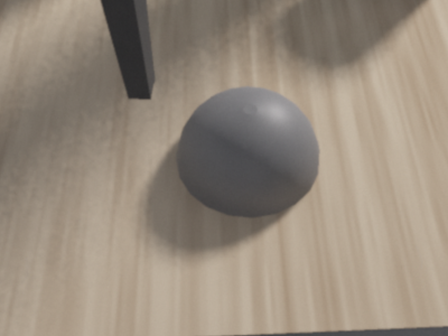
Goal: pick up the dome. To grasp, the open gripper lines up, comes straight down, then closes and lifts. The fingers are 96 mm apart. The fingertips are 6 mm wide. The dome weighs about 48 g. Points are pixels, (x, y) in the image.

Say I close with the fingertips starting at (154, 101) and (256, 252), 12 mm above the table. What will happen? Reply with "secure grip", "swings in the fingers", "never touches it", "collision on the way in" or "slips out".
slips out
